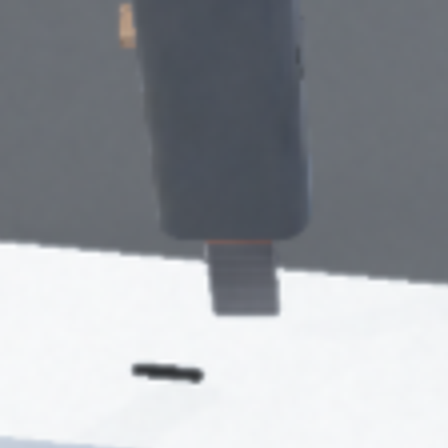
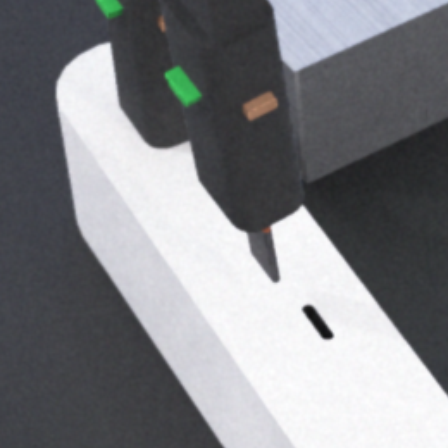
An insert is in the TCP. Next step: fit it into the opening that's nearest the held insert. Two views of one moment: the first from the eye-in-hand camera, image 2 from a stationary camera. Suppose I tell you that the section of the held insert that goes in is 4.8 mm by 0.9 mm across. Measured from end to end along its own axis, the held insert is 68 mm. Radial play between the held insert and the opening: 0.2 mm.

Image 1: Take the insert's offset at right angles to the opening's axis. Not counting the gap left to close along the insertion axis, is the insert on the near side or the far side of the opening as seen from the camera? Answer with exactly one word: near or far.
far
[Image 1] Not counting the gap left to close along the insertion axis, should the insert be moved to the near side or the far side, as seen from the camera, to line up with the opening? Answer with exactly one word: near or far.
near
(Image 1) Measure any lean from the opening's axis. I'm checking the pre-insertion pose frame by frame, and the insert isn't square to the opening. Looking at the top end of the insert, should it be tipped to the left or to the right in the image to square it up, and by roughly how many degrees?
To the right, about 4.7°
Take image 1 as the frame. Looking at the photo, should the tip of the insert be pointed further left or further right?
It should be pointed further left.
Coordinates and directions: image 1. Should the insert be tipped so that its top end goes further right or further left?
right
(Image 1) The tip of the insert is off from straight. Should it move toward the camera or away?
away
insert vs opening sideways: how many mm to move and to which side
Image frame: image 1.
5.2 mm, left
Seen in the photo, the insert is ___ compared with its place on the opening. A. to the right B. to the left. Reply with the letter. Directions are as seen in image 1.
A
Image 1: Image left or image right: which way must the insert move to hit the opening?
Image left
